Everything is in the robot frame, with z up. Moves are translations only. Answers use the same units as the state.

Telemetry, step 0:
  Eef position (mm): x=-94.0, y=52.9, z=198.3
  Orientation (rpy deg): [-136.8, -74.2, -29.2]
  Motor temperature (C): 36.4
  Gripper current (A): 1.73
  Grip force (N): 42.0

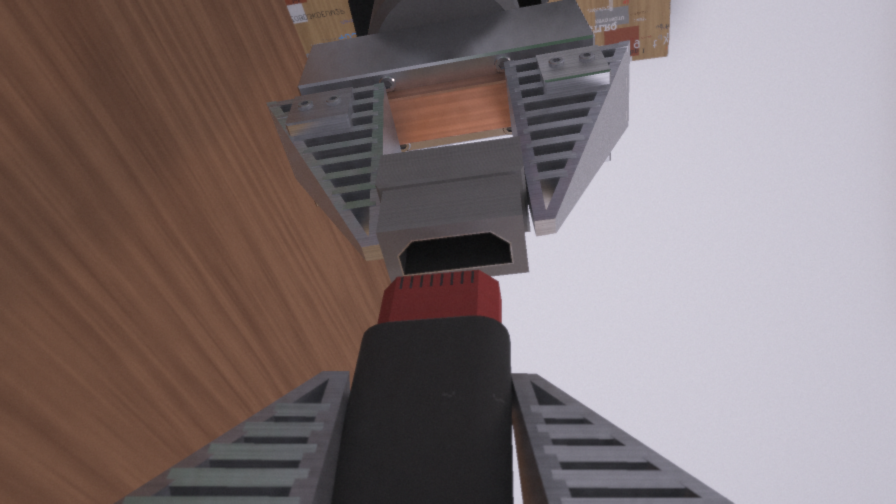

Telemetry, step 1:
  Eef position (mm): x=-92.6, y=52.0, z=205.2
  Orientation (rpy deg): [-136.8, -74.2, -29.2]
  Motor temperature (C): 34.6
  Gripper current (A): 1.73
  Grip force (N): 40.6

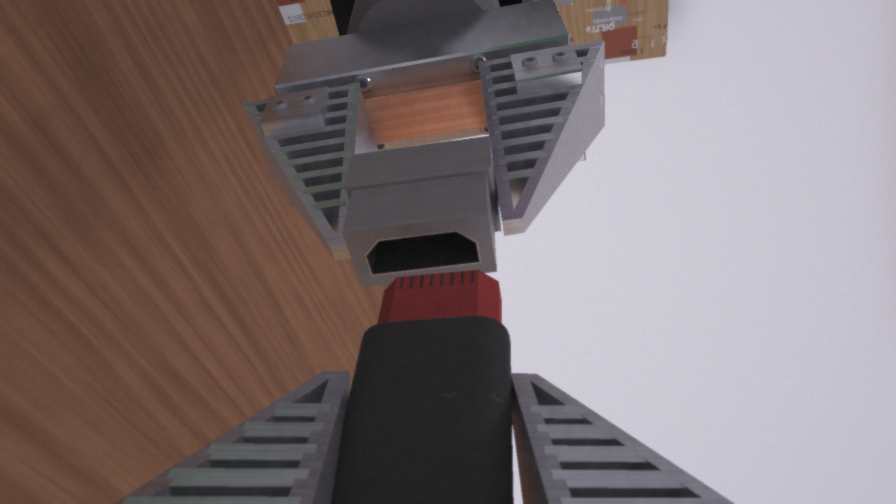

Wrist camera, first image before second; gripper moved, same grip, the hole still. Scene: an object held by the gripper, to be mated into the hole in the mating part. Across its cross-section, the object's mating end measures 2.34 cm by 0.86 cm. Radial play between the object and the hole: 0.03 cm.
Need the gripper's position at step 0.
x=-94.0, y=52.9, z=198.3
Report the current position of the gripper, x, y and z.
x=-92.6, y=52.0, z=205.2
